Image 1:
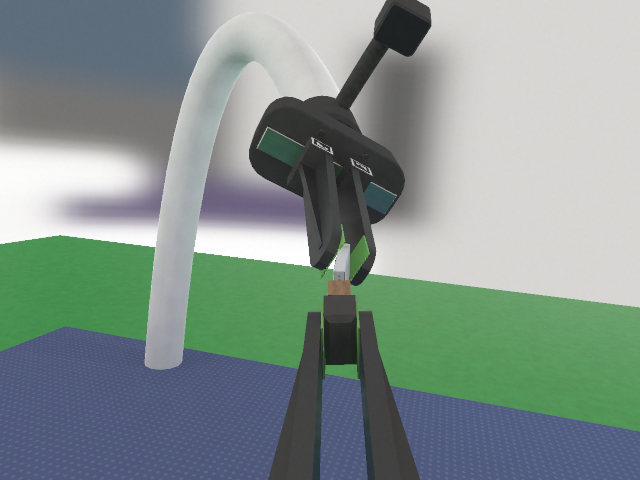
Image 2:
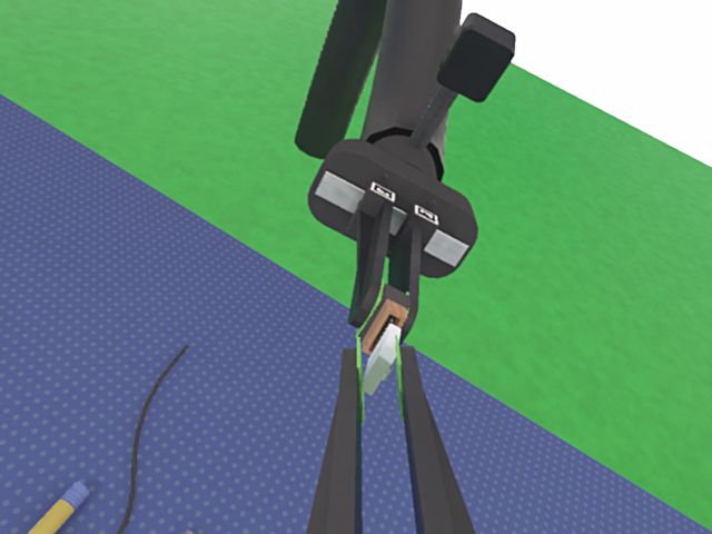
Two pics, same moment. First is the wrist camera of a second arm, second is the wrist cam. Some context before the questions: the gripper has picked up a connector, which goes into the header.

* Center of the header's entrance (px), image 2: (384, 334)
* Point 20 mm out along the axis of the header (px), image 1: (338, 271)
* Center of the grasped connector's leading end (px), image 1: (339, 288)
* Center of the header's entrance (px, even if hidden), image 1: (339, 301)
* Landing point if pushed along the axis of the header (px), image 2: (384, 334)
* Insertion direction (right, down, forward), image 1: [-0.02, 0.52, -0.85]
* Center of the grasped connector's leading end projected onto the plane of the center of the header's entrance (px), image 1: (339, 301)
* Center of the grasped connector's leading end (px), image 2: (384, 344)
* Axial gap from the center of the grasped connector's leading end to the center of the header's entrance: 8.1 mm
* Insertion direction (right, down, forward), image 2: [0.03, -0.30, 0.95]
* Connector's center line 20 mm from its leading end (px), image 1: (344, 262)
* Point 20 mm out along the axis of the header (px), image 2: (385, 359)
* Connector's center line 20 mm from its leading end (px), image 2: (378, 369)
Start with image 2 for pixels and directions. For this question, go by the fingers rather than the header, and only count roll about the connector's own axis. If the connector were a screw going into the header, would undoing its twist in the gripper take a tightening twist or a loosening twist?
It would take a loosening twist of 32 degrees.
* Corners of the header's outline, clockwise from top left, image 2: (389, 313), (401, 319), (379, 355), (367, 350)
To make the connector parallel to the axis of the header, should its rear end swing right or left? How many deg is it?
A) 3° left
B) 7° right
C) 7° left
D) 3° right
B
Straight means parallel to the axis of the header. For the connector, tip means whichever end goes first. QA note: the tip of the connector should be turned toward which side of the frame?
Left
